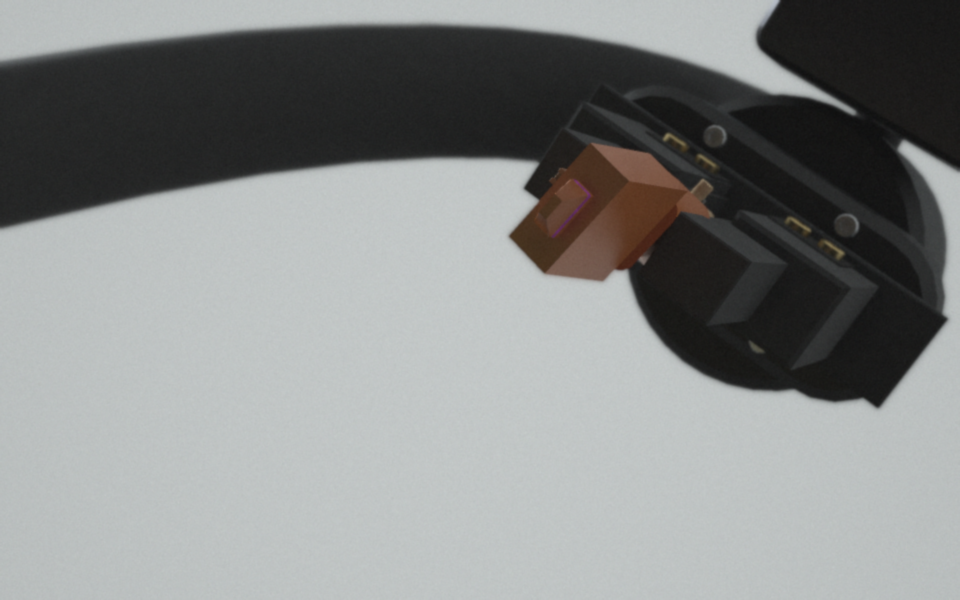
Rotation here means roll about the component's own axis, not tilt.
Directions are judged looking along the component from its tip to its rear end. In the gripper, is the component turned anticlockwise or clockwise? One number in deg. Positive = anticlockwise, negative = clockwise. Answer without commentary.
-9
